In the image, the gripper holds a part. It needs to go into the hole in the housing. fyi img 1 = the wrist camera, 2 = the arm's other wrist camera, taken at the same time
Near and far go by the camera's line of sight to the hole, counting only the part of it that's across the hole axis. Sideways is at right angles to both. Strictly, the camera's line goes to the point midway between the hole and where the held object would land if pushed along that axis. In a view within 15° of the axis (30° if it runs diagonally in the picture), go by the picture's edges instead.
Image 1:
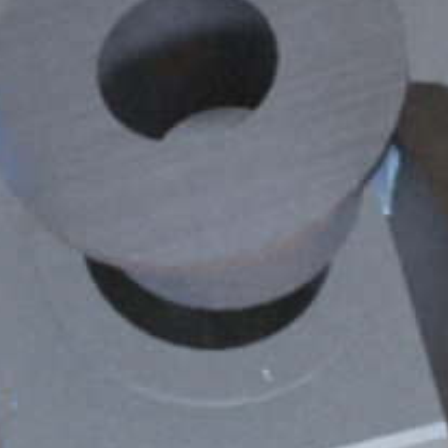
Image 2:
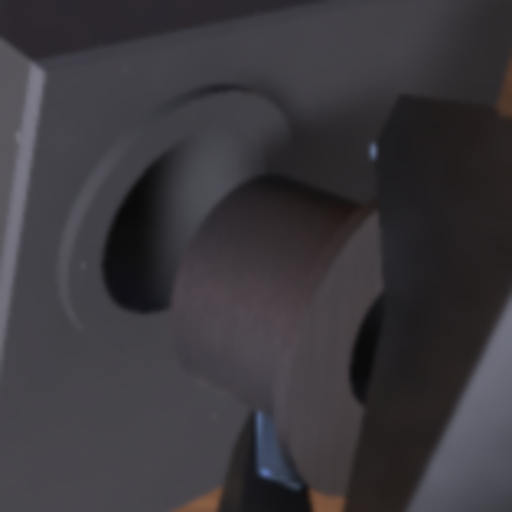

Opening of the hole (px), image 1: [206, 224]
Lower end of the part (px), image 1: [224, 177]
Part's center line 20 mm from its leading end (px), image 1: [191, 76]
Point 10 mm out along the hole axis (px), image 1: [211, 186]
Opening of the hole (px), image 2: [187, 221]
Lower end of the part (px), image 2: [248, 279]
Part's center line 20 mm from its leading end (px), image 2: [374, 334]
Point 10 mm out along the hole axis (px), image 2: [238, 260]
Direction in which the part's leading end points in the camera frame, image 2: [-0.77, -0.20, 0.61]
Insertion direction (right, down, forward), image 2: [-0.69, -0.39, 0.61]
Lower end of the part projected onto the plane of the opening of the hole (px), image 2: [183, 228]
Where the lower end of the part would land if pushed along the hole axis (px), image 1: [216, 226]

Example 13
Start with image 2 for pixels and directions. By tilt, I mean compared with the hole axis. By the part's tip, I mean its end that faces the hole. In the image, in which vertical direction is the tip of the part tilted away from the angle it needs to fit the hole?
Down

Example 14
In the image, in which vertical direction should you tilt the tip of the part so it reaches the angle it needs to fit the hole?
Up
